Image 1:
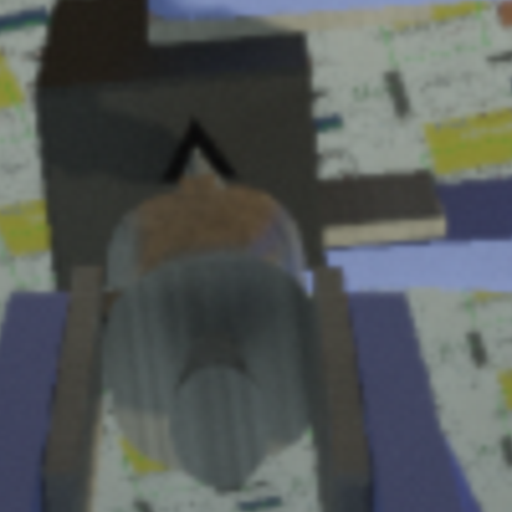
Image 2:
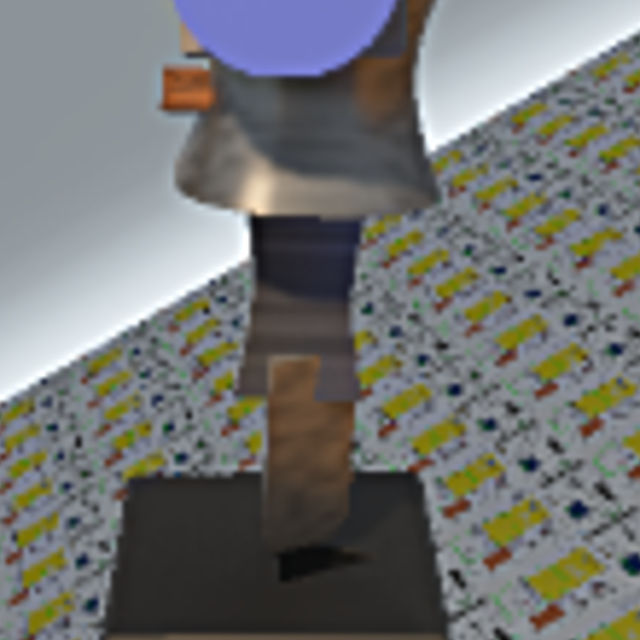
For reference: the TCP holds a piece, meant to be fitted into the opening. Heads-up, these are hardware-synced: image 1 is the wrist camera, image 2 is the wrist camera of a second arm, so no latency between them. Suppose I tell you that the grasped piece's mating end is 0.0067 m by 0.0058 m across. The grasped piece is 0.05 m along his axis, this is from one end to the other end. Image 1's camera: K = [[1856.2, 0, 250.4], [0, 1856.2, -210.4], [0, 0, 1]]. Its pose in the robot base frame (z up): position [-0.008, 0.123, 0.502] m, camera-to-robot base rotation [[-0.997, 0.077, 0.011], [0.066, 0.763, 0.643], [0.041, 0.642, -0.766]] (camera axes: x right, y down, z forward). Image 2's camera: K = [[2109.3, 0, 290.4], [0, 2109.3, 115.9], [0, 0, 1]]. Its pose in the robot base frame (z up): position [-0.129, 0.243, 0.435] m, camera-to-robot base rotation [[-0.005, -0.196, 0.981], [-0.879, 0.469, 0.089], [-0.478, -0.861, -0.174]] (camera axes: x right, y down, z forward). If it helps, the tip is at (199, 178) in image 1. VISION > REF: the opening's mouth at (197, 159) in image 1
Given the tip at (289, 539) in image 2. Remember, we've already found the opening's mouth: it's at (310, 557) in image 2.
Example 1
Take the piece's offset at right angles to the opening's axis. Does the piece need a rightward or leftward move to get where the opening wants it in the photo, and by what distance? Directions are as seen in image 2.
Rightward, 1.4 mm
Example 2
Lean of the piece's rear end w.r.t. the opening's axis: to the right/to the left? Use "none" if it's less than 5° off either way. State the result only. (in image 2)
none
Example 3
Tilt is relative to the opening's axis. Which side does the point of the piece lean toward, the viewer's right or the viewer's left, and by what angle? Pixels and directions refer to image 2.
The viewer's left, 3°
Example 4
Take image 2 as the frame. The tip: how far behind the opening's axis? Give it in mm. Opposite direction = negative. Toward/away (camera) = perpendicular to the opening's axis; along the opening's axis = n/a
-0.1
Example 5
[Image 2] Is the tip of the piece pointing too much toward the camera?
No
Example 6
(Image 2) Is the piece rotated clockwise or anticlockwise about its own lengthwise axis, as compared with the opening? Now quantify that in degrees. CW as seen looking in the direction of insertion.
2° anticlockwise
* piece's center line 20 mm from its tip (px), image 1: (206, 260)
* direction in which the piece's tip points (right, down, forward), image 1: [-0.06, -0.15, 0.99]
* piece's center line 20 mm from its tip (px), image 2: (303, 251)
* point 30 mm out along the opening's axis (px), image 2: (309, 115)
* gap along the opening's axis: 1.3 mm
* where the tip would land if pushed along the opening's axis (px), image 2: (289, 557)
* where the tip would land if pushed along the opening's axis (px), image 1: (199, 172)
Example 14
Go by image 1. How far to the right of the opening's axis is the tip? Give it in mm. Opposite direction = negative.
0.2
